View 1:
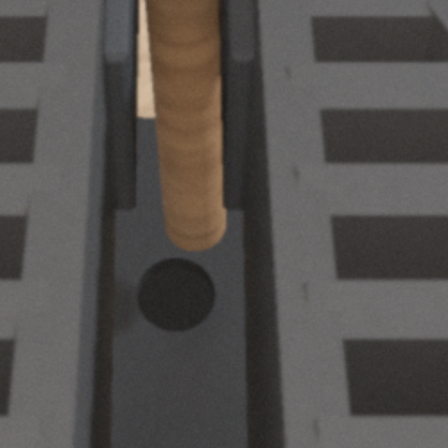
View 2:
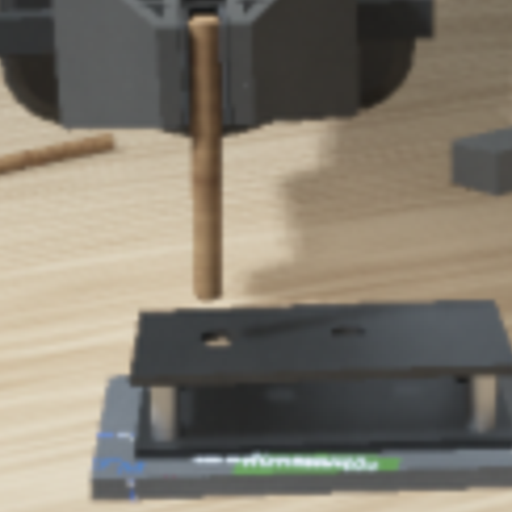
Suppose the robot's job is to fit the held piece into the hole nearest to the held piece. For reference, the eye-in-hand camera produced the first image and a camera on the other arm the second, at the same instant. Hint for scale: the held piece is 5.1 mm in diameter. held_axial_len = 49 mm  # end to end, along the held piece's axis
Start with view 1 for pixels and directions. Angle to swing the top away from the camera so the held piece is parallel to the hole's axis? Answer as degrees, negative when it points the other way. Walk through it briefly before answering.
Tip at (195, 226)
30 mm back along its center line: (183, 17)
If it were straight, that would be at (198, 14)
The difference has a component of 2.7 px closer to the camera
At about 11.91 px/mm, that's 2.7 / 11.91 = 0.2 mm
Its top leans asin(0.2 / 30) = 0° that way
Answer: 0
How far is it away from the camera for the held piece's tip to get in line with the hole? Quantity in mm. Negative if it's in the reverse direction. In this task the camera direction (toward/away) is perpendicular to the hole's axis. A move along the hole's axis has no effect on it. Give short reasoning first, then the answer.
View 1: tip at (195, 226), hole at (175, 294)
View 2: tip at (208, 297), hole at (220, 336)
Let g be the gap along the axis, d the offset away from view 1's camera, and s the offset to the right in view 1
s ≈ 1.6 mm
In view 1 it looks 5.5 mm out along the axis: 0.43 g + 0.9 d - 0.01 s = 5.5
In view 2 it looks 6.7 mm out along the axis: 0.94 g - 0.34 d + 0.01 s = 6.7
Solving: g = 8.0 mm, d = 2.3 mm
Answer: -2.3
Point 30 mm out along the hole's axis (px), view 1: (175, 106)
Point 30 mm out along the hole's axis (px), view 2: (212, 170)
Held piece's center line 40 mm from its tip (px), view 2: (205, 69)
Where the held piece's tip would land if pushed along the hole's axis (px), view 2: (210, 341)
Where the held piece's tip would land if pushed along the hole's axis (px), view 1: (194, 270)
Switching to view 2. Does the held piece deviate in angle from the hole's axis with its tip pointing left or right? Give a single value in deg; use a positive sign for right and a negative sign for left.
-2
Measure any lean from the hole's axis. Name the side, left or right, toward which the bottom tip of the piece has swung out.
left
